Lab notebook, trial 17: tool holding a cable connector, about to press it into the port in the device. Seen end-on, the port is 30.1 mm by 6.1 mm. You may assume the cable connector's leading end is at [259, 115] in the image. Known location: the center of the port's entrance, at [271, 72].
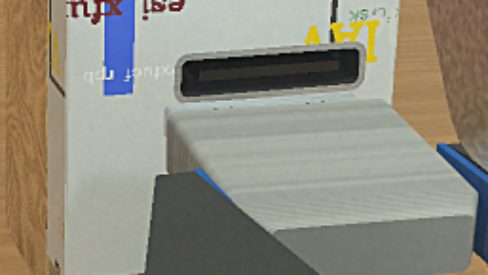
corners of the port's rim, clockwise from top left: [181, 60], [360, 47], [357, 83], [180, 97]
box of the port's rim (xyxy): [180, 47, 360, 97]
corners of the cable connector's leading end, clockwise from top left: [164, 103], [354, 91], [352, 126], [163, 138]
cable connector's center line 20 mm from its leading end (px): [301, 165]
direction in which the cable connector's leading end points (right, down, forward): [-0.24, -0.39, 0.89]
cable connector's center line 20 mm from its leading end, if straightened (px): [309, 164]
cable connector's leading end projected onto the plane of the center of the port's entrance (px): [222, 78]

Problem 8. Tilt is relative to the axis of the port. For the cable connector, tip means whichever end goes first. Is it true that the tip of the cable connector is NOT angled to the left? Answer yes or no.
yes

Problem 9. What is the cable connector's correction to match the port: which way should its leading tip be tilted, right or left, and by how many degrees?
Left, 3 degrees
